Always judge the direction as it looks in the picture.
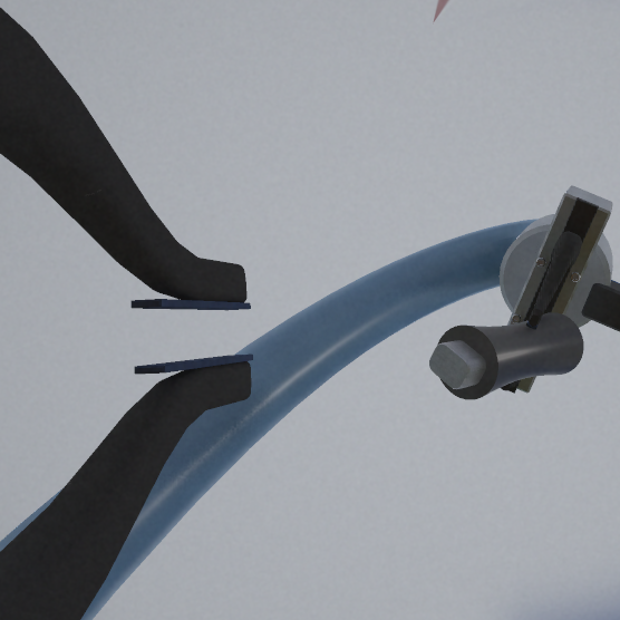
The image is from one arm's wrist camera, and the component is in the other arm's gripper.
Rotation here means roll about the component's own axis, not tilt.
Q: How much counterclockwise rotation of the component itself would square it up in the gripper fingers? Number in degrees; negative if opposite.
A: 6

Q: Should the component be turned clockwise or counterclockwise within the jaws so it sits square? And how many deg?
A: Counterclockwise, 6 degrees
